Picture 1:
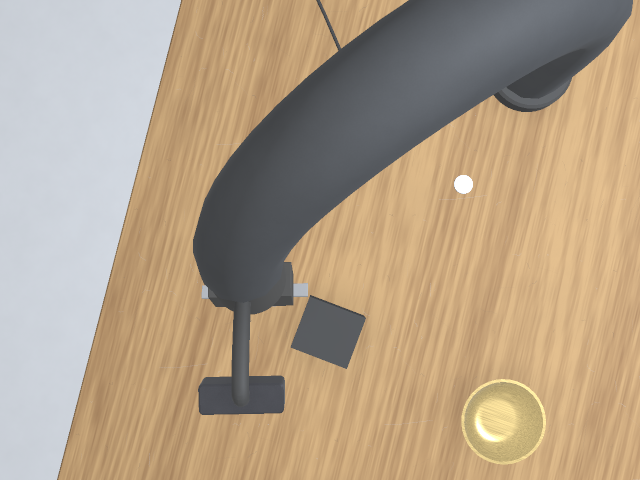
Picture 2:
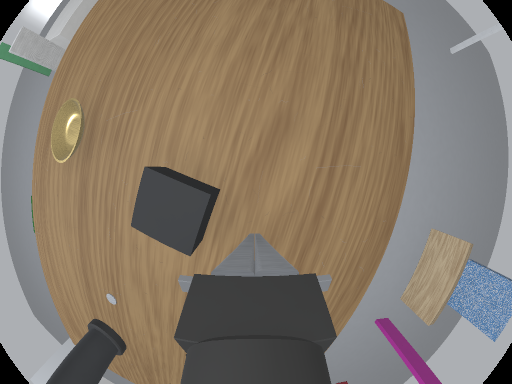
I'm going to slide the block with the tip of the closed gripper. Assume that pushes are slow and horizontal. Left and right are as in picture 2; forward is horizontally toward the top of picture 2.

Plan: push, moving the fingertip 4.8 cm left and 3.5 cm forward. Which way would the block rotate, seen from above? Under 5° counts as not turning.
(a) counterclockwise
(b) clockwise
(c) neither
a
